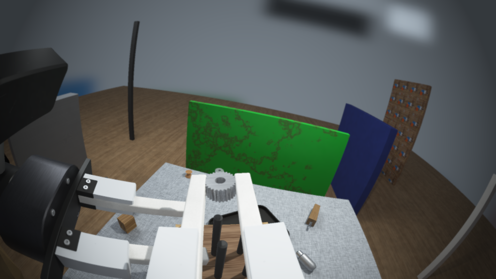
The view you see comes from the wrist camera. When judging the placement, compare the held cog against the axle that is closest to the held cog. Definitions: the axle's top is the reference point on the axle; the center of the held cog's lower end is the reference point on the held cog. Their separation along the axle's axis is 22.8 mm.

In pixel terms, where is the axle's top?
(218, 216)
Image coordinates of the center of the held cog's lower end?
(221, 192)
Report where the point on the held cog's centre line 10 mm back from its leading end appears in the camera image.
(220, 182)
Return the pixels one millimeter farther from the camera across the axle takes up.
0.8
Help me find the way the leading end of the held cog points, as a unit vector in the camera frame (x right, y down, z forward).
[-0.03, 0.91, 0.41]
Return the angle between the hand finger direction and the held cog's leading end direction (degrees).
90°
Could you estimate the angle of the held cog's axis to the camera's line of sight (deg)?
50°
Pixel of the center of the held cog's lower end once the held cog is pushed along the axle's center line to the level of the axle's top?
(218, 211)
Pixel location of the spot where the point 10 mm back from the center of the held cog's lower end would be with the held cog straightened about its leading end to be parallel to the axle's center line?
(222, 182)
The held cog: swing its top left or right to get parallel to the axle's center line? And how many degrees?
right, 8°
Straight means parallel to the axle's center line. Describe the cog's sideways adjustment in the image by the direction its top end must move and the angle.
Right, 8°
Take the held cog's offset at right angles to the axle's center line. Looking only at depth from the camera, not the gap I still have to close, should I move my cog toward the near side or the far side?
Toward the near side.
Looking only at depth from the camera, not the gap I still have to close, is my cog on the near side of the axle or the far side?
It's on the far side.
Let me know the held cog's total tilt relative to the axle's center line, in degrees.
8°
